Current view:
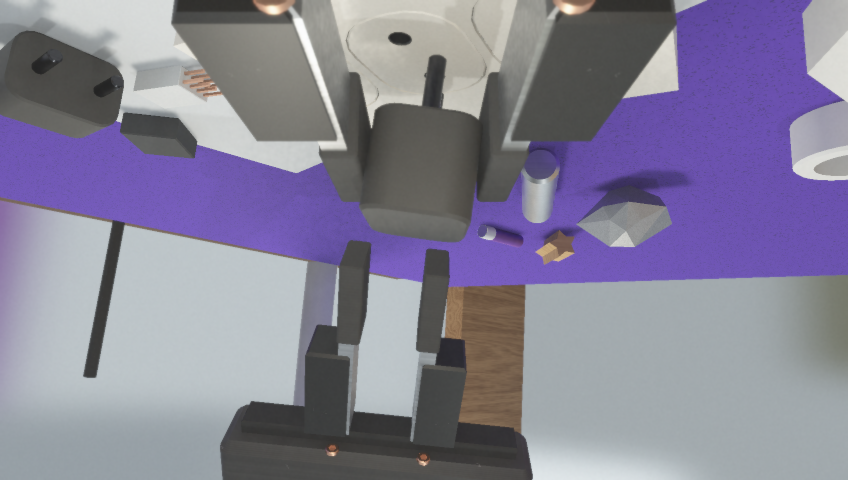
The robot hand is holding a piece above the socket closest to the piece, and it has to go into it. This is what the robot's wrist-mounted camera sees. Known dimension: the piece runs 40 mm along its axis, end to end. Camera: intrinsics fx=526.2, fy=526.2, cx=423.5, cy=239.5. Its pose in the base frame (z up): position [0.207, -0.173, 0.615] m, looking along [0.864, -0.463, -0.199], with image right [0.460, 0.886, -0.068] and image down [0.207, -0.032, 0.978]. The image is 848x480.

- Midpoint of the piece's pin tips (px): [437, 76]
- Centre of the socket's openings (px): [418, 58]
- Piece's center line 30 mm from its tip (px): [420, 189]
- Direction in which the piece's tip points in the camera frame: [0.14, -0.98, 0.16]
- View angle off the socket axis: 60°
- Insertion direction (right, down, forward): [0.07, -0.98, 0.20]
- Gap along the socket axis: 4.8 mm
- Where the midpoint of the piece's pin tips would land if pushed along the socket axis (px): [438, 59]
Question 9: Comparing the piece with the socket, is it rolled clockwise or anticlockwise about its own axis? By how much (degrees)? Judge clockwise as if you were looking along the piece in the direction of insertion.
Clockwise, 27°
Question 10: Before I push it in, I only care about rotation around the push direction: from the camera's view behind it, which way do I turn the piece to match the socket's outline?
Counterclockwise
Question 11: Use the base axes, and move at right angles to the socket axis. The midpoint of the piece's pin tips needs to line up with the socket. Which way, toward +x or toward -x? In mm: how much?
-x, 2.1 mm
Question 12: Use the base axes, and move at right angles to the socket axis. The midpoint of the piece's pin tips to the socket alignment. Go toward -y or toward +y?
-y
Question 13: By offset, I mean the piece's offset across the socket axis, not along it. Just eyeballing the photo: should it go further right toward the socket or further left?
It should go further left.
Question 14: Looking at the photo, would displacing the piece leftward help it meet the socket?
Yes
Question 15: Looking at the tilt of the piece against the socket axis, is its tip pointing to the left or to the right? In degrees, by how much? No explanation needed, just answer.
Right, 4°
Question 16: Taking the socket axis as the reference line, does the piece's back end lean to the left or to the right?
Left
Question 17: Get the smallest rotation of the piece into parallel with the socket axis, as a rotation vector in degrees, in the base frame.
[-5, 0, 0]
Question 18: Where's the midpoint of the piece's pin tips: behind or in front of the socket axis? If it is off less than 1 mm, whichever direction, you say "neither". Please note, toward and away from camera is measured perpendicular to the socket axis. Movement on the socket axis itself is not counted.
neither
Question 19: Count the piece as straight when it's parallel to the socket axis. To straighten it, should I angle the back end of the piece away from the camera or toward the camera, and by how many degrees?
Toward the camera, 3 degrees
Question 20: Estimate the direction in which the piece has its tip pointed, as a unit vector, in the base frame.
[0.00, 0.08, -1.00]
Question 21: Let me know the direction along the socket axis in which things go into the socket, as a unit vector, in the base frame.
[0.00, 0.00, -1.00]
